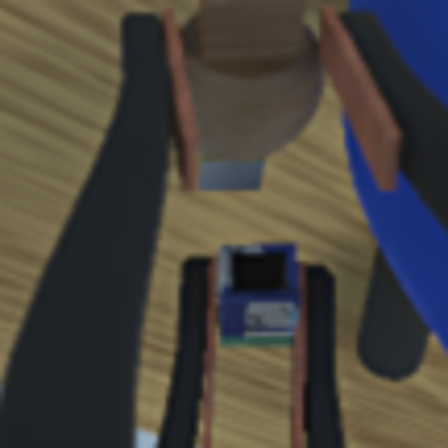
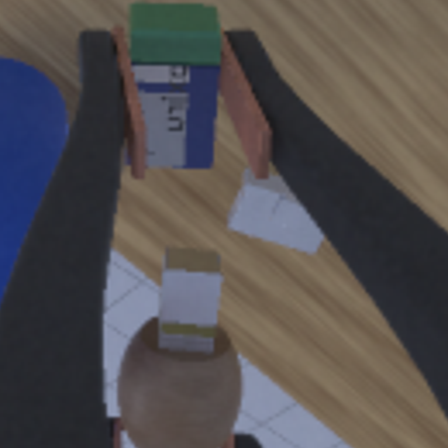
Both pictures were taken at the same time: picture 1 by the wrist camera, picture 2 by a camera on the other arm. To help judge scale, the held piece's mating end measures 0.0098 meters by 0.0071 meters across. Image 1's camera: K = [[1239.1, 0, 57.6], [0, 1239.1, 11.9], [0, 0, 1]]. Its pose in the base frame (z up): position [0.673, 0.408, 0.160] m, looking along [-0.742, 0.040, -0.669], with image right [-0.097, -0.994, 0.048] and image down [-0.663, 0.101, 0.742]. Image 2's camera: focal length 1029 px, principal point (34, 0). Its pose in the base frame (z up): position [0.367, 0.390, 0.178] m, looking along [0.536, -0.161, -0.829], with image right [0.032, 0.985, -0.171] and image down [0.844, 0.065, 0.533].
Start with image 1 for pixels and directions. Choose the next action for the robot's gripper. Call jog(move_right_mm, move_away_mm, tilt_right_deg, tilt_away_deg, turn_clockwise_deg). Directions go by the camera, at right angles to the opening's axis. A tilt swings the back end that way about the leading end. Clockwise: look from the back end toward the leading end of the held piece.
jog(6.7, -5.5, -2, 1, 1)

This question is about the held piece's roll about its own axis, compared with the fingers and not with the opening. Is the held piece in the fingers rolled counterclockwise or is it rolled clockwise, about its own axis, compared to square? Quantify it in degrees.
0°
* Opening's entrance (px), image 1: (259, 271)
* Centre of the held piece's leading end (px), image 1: (227, 171)
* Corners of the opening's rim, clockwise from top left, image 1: (229, 252), (286, 251), (289, 291), (231, 291)
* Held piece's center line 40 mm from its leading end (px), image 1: (245, 46)
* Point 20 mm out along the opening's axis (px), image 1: (265, 224)
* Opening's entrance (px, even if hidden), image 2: (167, 150)
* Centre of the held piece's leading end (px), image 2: (193, 260)
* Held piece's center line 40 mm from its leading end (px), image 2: (174, 429)
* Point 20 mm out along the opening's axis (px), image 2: (162, 250)
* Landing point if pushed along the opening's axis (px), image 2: (202, 130)
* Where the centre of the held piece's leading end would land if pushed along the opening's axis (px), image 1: (223, 238)

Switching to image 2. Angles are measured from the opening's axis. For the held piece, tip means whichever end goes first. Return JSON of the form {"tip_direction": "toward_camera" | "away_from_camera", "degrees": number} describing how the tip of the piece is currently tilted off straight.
{"tip_direction": "away_from_camera", "degrees": 2}

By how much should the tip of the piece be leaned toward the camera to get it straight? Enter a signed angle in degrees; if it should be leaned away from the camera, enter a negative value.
2°

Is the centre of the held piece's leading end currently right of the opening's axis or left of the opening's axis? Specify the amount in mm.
Right, 5.4 mm

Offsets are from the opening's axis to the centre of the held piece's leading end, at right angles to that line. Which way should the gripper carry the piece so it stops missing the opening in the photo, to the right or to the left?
It should carry it to the left.
